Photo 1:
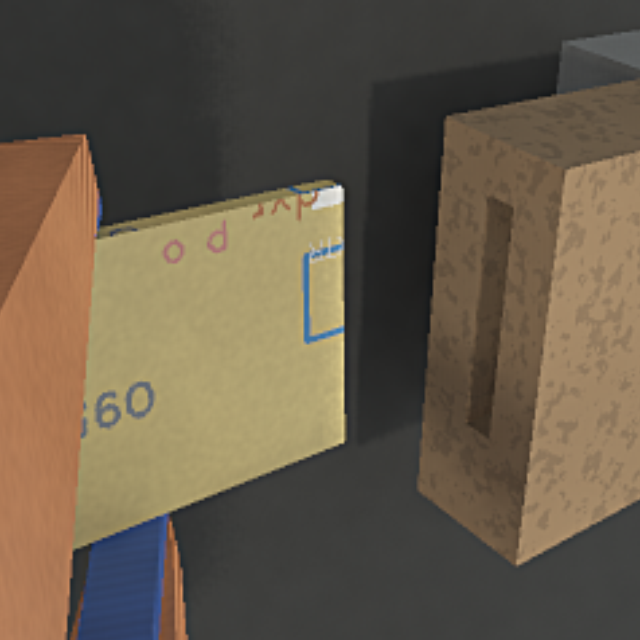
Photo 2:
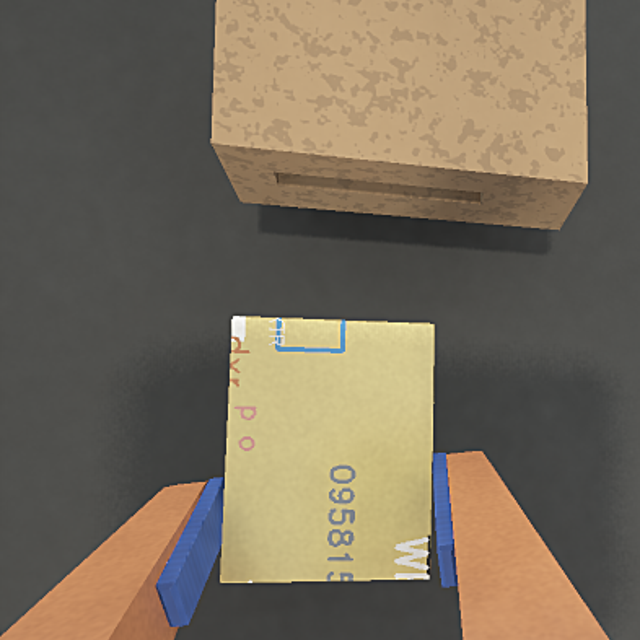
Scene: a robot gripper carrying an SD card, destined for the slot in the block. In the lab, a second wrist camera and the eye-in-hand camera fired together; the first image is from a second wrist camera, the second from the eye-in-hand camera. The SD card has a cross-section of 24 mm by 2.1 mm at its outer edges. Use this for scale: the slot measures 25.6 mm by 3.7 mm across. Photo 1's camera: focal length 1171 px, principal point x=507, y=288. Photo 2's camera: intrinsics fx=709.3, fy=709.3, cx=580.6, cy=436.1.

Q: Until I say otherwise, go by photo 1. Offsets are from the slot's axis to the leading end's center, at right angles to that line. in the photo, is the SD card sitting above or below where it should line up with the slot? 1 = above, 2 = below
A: 1

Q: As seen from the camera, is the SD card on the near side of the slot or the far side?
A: near

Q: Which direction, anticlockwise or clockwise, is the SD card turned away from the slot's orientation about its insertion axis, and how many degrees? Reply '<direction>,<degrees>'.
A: anticlockwise,5
